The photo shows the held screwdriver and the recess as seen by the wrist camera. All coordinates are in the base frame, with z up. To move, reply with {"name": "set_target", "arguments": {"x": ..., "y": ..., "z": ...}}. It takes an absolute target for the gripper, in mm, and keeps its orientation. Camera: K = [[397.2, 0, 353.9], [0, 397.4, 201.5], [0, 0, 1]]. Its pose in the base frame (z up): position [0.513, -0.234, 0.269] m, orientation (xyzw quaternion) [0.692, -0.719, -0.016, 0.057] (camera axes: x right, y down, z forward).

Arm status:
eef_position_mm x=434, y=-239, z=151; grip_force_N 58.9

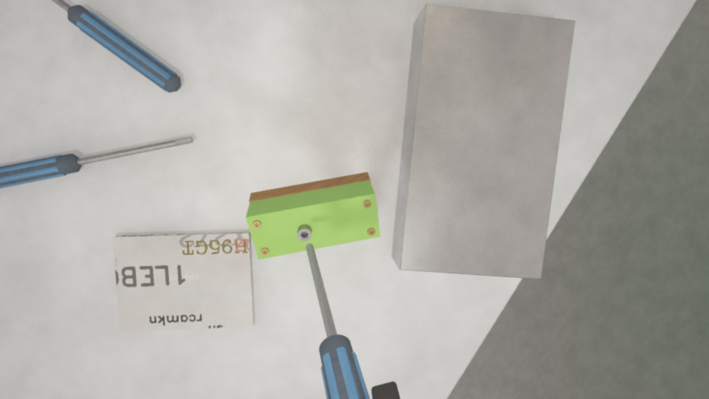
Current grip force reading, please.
58.9 N
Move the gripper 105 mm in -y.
{"name": "set_target", "arguments": {"x": 434, "y": -344, "z": 151}}
